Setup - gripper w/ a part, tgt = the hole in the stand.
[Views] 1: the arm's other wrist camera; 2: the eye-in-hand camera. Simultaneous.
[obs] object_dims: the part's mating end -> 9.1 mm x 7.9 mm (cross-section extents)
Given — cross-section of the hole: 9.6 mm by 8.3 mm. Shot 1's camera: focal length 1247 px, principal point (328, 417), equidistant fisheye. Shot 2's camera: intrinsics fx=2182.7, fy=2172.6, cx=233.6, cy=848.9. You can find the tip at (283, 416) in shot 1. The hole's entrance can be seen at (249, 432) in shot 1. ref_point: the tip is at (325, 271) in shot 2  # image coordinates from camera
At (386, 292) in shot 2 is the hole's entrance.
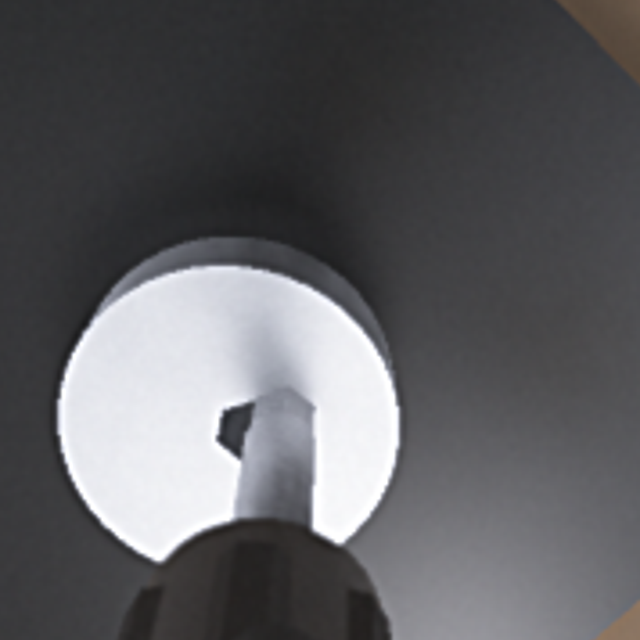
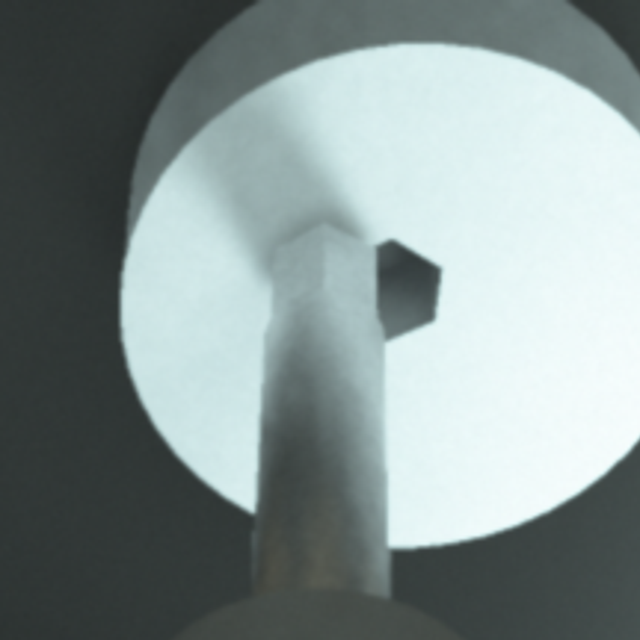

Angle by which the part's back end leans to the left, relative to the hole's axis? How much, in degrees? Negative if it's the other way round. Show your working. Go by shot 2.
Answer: Tip at (325, 271)
30 mm back along its center line: (321, 507)
If it were straight, that would be at (331, 502)
The difference has a component of 10.1 px to the left
At about 14.65 px/mm, that's 10.1 / 14.65 = 0.7 mm
Its back end leans asin(0.7 / 30) = 1° that way, so its tip points to the right
Answer: 1

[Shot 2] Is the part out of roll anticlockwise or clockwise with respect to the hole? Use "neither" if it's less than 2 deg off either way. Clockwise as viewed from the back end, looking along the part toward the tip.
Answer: anticlockwise

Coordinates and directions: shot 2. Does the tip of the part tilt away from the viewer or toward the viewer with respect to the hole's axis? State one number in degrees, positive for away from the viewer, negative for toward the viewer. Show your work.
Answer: If it were straight, the part would be seen about 31° from end-on
It's seen about 32° from end-on
Its back end leans 32 - 31 = 1° away from the viewer, so its tip points toward the viewer
Answer: -1

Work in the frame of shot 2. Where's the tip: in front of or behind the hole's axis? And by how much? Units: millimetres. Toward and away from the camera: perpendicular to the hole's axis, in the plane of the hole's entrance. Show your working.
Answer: Shot 2: tip at (325, 271), hole at (386, 292)
Shot 1: tip at (283, 416), hole at (249, 432)
Let g be the gap along the axis, d the offset away from shot 2's camera, and s the offset to the right in shot 2
s ≈ -4.7 mm
In shot 2 it looks -2.0 mm out along the axis: 0.52 g + 0.85 d + 0.02 s = -2.0
In shot 1 it looks -2.8 mm out along the axis: 0.42 g - 0.39 d + 0.82 s = -2.8
Solving: g = 0.3 mm, d = -2.4 mm
Answer: 2.4 mm in front

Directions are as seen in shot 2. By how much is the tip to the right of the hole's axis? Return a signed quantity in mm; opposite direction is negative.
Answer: -4.7

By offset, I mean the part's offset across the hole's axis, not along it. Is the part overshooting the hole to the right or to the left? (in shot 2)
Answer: left
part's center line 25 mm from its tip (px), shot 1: (274, 498)
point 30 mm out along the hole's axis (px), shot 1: (230, 542)
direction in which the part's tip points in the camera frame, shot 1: [0.01, -0.38, 0.93]
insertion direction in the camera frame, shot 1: [0.01, -0.40, 0.92]
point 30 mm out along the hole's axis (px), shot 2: (401, 524)
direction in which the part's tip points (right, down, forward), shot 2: [0.04, -0.72, 0.69]
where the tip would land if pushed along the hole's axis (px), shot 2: (325, 269)
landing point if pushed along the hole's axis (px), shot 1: (283, 415)
